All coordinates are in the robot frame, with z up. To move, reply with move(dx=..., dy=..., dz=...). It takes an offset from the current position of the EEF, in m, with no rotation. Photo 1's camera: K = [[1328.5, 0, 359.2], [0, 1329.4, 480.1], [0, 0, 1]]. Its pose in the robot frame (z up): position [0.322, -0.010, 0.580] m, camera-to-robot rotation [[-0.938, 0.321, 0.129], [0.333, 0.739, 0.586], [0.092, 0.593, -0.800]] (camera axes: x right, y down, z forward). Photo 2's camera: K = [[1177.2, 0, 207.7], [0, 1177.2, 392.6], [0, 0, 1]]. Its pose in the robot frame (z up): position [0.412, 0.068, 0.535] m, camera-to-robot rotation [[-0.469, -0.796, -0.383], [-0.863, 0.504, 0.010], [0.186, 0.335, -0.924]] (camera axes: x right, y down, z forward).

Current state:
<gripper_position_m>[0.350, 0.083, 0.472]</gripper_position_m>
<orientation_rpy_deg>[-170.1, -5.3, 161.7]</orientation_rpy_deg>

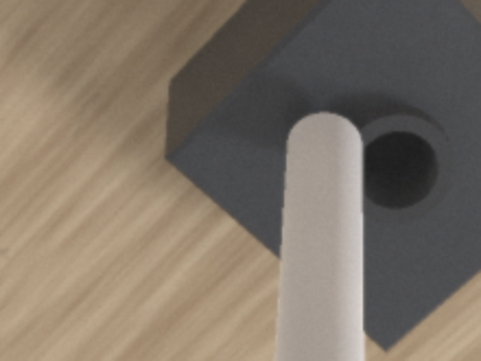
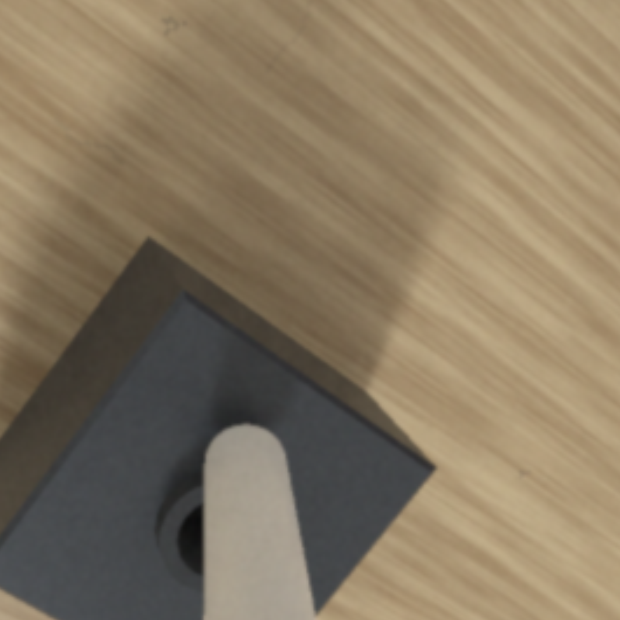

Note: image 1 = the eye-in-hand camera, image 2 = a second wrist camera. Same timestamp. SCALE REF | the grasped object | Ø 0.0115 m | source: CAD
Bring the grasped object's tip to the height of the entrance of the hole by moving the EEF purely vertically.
move(dx=0.000, dy=0.000, dz=-0.001)
